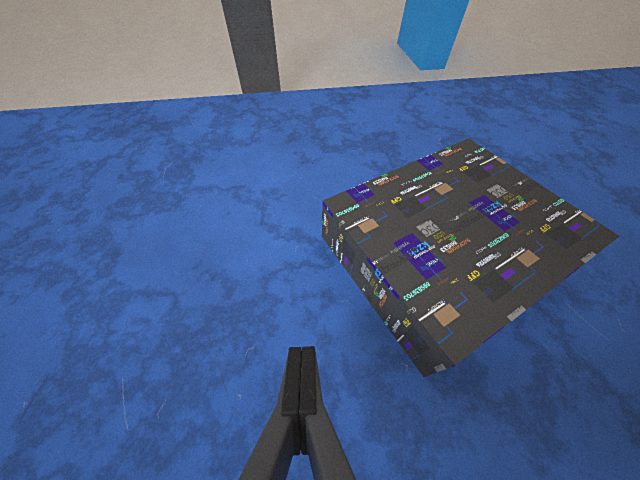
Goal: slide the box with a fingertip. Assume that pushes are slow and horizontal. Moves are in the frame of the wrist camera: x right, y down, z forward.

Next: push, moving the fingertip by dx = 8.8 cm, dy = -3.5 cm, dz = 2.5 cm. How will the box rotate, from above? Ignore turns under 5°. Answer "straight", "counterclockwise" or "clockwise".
counterclockwise

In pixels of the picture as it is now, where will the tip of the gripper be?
(477, 271)

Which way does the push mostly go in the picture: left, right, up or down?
right
